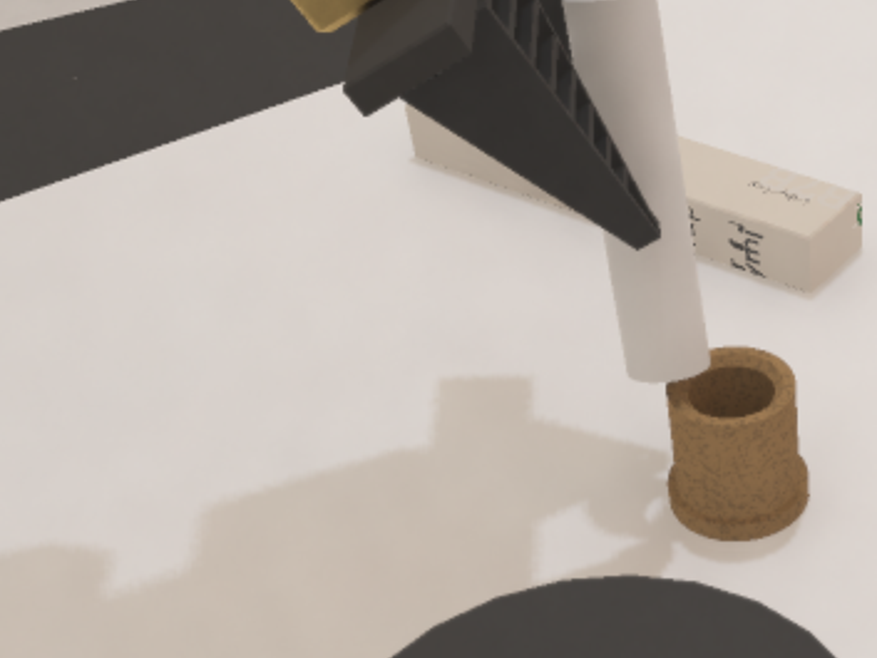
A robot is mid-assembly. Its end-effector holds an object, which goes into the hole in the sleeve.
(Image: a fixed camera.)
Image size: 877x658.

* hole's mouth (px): (730, 384)
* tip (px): (668, 367)
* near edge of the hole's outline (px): (734, 412)
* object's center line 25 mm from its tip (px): (650, 253)
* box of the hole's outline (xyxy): [687, 358, 774, 412]
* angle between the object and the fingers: 29 deg
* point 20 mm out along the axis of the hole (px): (724, 306)
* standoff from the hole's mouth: 3 mm
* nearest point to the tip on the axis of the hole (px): (730, 374)
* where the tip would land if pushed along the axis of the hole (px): (670, 378)
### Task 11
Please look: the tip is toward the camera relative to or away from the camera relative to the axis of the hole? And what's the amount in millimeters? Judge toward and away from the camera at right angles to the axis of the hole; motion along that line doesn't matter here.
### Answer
4 mm away
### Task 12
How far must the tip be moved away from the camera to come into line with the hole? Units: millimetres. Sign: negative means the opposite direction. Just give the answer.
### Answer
-4
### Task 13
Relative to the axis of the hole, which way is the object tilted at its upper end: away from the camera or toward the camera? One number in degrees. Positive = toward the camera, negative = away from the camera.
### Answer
-17
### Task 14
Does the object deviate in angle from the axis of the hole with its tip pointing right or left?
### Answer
right
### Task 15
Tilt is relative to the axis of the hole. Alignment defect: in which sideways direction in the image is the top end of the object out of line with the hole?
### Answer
Left
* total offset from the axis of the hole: 14 mm
